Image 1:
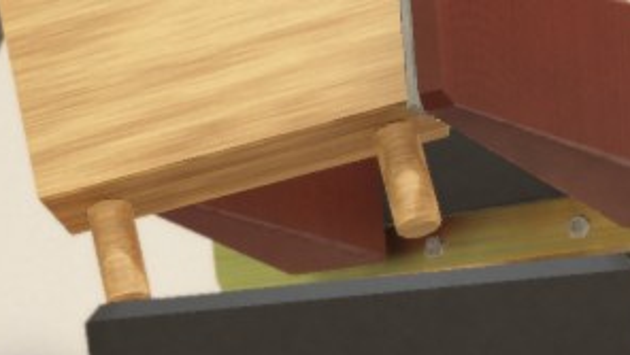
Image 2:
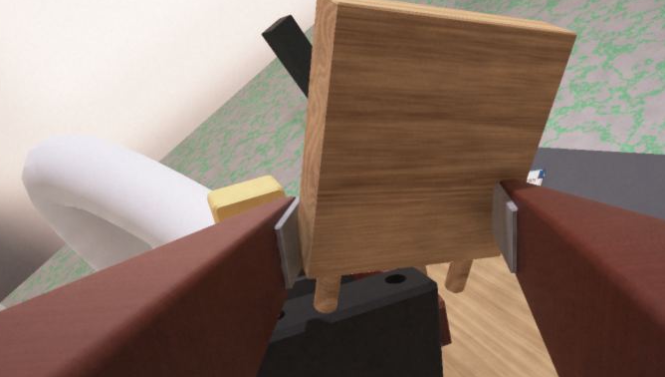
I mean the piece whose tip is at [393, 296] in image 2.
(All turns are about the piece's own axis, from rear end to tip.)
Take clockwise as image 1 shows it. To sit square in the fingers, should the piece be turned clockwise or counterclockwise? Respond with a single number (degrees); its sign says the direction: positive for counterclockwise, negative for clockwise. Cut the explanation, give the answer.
24
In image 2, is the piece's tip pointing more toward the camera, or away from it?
away
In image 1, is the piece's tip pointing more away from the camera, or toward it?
toward
